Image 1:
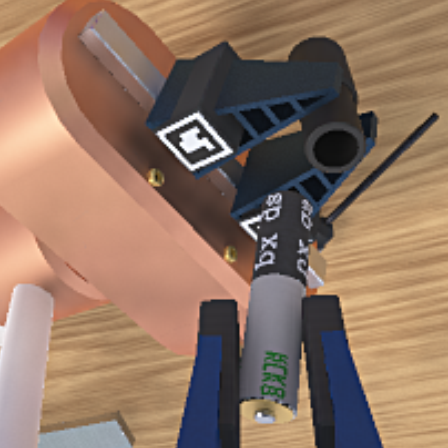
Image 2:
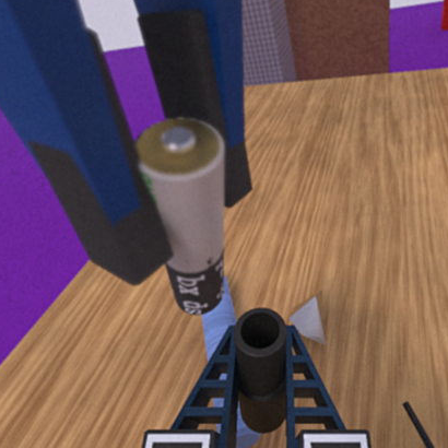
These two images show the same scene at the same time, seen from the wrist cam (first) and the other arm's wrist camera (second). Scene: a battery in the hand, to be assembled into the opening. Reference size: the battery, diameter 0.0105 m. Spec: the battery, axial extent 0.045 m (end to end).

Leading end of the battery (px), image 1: (287, 205)
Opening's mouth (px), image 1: (335, 149)
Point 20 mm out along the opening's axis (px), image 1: (346, 196)
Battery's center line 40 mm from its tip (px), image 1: (267, 389)
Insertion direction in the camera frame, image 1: [0.02, -0.54, 0.84]
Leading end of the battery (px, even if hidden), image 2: (199, 291)
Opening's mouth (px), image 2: (260, 329)
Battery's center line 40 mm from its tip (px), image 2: (182, 167)
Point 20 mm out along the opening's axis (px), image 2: (257, 285)
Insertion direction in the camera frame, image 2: [0.00, 0.82, 0.58]
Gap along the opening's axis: 0.0291 m
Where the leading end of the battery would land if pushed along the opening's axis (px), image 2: (214, 359)
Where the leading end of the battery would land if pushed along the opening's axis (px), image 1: (280, 133)
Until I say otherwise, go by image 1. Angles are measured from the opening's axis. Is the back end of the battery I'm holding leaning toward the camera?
No.
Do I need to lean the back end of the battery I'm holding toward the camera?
Yes.
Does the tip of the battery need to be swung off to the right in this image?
No.
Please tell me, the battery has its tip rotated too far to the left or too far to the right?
Too far to the right.
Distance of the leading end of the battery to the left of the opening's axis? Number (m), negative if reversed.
0.0130
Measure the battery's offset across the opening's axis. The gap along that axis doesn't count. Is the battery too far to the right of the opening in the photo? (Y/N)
N
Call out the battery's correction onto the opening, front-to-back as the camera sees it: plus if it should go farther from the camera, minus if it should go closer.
+7.1 mm
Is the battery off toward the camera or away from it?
toward
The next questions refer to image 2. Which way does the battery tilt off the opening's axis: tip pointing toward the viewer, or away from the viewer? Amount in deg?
Away, 16 degrees
